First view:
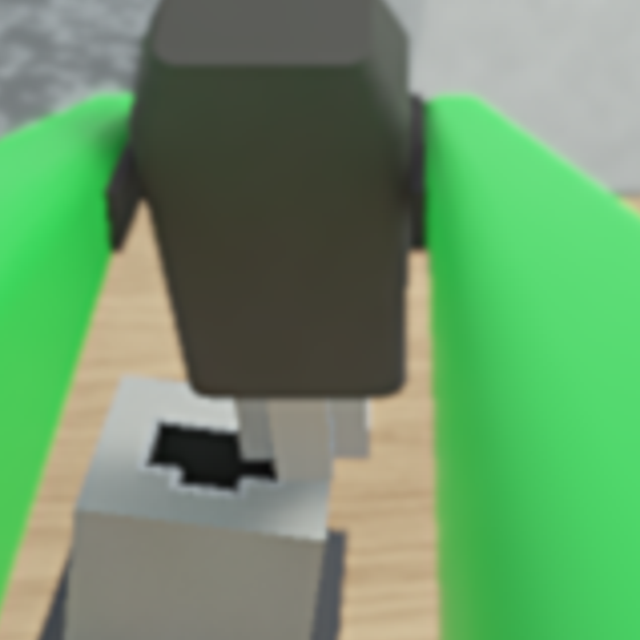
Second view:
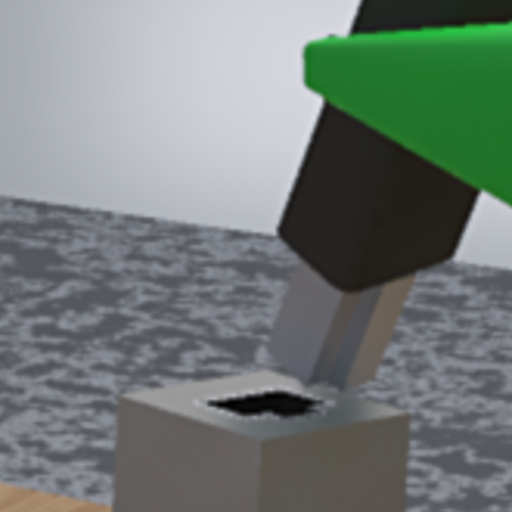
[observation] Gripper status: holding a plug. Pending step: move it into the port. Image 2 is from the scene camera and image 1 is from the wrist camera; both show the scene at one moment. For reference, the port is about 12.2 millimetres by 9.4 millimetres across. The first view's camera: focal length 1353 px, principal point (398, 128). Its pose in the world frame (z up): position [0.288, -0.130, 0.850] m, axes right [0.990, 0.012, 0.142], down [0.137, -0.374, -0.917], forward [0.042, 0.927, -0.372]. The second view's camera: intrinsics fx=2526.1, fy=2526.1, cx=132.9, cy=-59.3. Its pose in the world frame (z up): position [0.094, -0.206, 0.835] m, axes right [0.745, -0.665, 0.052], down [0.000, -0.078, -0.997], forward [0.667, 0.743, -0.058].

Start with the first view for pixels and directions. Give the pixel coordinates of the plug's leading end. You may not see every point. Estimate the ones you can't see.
(308, 427)
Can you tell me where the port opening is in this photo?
(216, 451)
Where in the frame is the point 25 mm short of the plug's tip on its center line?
(292, 274)
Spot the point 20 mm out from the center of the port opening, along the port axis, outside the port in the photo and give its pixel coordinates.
(237, 264)
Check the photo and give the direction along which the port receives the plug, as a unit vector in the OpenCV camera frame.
[-0.14, 0.92, 0.37]
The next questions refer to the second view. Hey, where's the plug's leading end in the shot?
(322, 356)
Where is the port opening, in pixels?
(264, 403)
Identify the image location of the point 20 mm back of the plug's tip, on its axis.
(379, 208)
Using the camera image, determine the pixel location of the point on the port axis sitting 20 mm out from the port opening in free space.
(274, 214)
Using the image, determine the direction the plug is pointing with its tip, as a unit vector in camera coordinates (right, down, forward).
[-0.26, 0.84, 0.47]
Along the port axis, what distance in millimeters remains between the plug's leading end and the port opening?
4 mm
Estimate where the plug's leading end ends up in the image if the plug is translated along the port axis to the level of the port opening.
(320, 394)
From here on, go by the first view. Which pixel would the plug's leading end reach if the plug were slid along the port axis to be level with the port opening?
(303, 463)
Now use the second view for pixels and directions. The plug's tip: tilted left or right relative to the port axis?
Left
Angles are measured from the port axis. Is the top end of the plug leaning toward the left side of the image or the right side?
Right side
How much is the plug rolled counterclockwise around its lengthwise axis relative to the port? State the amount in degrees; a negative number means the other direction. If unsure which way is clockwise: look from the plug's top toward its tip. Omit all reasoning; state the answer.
3
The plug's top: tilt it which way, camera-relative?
Away from the camera.
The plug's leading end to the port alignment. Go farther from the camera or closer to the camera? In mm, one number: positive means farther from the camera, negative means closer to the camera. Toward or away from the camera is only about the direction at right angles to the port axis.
-6
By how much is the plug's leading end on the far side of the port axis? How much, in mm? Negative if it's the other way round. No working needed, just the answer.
6
